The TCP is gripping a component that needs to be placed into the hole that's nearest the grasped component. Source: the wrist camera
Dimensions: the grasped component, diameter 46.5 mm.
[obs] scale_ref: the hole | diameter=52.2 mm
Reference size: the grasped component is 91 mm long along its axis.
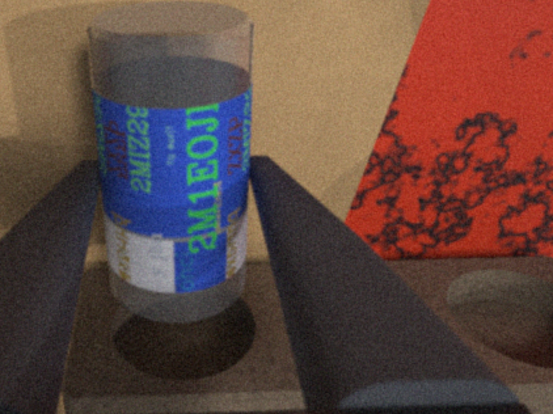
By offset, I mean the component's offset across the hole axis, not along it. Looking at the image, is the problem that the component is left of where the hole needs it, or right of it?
It's left of it.
